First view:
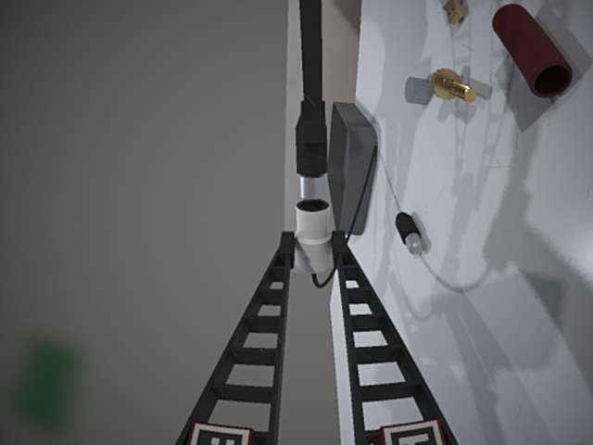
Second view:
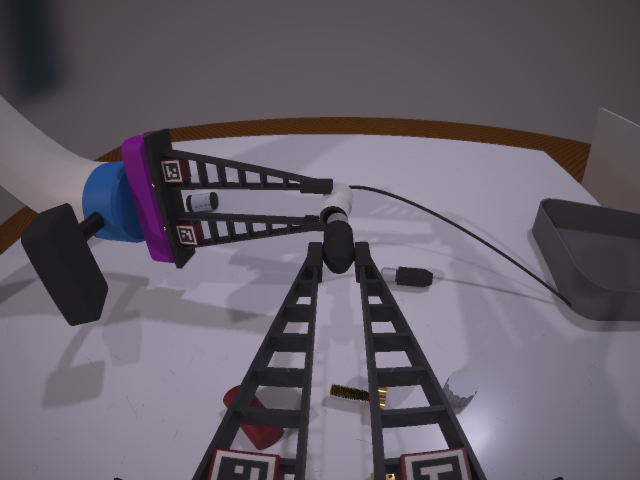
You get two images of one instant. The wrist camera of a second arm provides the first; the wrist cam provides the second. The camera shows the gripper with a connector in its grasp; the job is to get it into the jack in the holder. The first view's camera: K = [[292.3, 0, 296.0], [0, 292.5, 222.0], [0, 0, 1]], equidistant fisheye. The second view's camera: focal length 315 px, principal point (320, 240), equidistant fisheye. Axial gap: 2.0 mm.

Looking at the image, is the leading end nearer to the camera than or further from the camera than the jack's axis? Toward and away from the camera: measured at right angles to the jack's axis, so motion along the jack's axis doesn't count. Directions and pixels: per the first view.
Further
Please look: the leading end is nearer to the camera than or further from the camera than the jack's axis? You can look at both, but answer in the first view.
Further
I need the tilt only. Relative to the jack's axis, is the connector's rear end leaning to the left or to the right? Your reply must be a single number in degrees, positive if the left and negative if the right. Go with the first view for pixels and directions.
0
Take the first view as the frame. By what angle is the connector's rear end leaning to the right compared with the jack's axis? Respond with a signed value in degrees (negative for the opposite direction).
0
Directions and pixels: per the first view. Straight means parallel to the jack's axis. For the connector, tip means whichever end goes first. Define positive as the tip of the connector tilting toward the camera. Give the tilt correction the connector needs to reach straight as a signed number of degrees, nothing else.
-5
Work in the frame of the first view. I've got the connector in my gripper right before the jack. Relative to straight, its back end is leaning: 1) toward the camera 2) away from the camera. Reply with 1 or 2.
2
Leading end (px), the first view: (312, 199)
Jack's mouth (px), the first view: (312, 205)
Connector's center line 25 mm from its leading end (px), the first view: (311, 150)
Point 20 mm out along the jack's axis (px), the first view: (312, 166)
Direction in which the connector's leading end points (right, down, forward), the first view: [0.03, 0.93, 0.37]
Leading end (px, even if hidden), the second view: (337, 220)
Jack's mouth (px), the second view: (333, 219)
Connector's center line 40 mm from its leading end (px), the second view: (338, 261)
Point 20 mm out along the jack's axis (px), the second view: (329, 236)
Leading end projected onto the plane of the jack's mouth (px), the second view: (338, 218)
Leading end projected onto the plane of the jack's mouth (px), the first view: (312, 203)
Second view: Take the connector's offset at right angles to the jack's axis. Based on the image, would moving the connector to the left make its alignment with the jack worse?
No
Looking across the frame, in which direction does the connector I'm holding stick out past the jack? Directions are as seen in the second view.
To the right.
